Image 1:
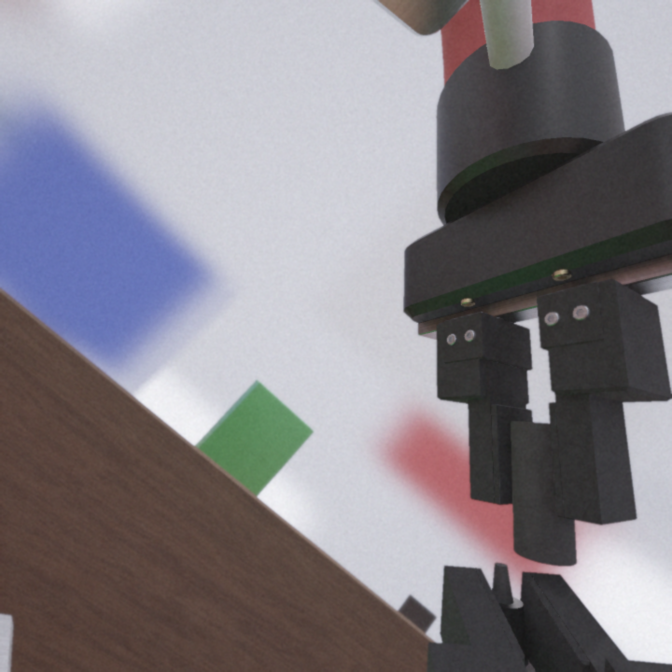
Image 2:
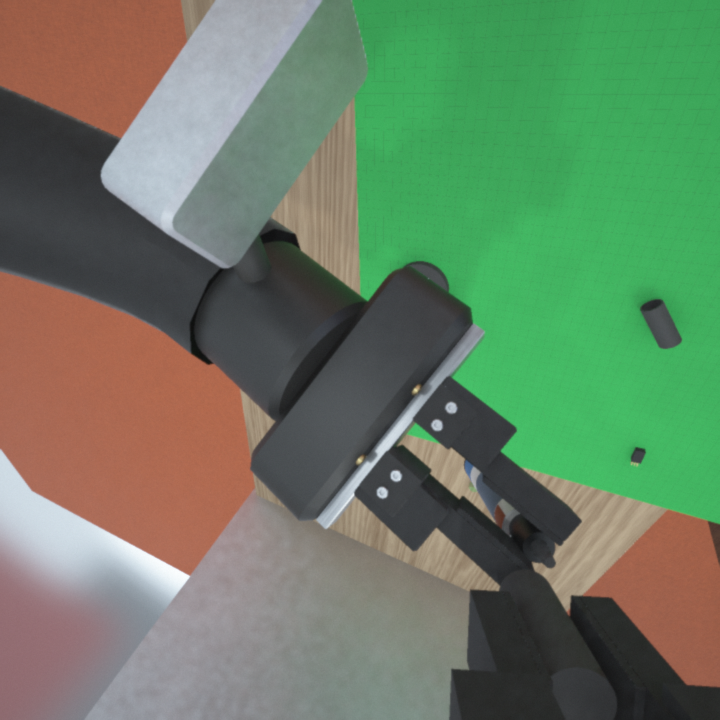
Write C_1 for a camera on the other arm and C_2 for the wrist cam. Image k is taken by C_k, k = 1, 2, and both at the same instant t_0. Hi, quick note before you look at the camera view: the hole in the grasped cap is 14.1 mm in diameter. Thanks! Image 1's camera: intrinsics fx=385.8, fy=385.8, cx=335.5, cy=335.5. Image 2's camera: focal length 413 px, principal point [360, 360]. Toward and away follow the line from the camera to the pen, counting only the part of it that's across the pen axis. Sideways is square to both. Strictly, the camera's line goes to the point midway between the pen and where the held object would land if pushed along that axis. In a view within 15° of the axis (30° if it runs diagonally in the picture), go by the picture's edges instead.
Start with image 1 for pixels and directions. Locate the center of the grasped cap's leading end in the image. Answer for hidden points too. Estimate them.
[544, 556]
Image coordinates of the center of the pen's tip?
[500, 564]
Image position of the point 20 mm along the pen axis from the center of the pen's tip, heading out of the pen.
[497, 494]
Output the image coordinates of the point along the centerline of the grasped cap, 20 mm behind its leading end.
[541, 486]
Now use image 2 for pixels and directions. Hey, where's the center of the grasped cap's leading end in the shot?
[525, 594]
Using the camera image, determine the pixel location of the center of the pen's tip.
[550, 563]
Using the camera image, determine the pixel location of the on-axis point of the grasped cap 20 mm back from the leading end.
[547, 640]
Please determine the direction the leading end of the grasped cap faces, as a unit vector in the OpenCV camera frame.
[0.09, -0.06, 0.99]
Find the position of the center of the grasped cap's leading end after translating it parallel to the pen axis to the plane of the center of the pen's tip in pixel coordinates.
[521, 587]
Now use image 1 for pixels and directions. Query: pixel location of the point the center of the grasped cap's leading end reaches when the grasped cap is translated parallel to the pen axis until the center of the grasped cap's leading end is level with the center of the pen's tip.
[545, 569]
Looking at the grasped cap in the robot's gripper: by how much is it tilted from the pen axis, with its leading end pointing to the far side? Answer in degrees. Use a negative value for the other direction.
1
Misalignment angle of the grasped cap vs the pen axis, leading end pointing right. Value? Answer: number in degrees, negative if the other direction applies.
-2
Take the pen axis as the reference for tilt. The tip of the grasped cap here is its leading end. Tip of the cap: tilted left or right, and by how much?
Left by 2°
